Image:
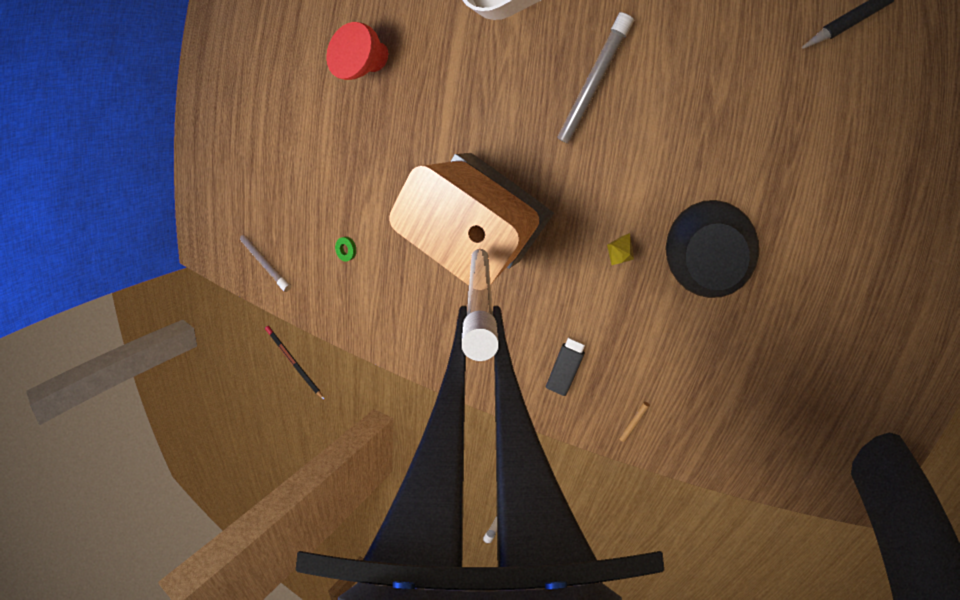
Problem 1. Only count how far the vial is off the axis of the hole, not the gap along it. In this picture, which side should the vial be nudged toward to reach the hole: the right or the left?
It should be nudged toward the left.

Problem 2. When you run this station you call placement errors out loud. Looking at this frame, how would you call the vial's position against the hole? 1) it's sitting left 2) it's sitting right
2

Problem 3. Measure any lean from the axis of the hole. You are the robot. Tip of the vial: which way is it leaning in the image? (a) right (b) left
b

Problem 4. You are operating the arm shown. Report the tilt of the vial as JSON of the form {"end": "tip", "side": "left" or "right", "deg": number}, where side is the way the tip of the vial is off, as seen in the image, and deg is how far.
{"end": "tip", "side": "left", "deg": 19.6}

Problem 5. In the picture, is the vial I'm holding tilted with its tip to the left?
Yes

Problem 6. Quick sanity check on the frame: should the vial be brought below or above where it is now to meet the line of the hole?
Above
